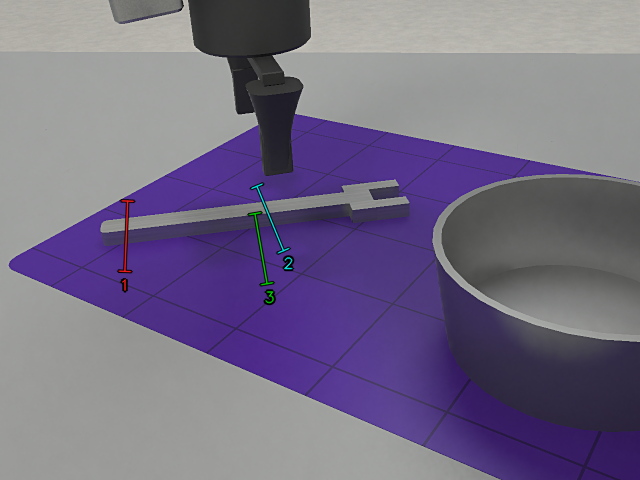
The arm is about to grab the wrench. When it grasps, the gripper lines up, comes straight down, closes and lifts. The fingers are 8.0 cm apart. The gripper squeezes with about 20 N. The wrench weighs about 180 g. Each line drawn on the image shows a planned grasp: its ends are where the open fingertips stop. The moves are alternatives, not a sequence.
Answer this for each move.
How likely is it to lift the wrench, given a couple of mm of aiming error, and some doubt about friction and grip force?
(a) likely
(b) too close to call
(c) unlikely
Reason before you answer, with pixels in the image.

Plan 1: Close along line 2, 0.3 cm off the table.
Open fingertips: (256, 186) and (283, 250)
Way in: clear.
The fingers overlap it by 0.5 cm from their tips.
Width at the pads: 1.4 cm
Once gripped, the pads press on it head-on.
Weight: about 180 g
Center of mass: (269, 213), 0.1 cm horizontally from the middle of where it's gripped
The pads can hold that.
Answer: a

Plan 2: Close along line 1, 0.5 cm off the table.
Open fingertips: (127, 201) and (124, 271)
Way in: clear.
The fingers overlap it by 0.4 cm from their tips.
Width at the pads: 1.3 cm
Once gripped, the pads press on it head-on.
Weight: about 180 g
Center of mass: (269, 213), 8.0 cm horizontally from the middle of where it's gripped
The pads can hold that.
Answer: a
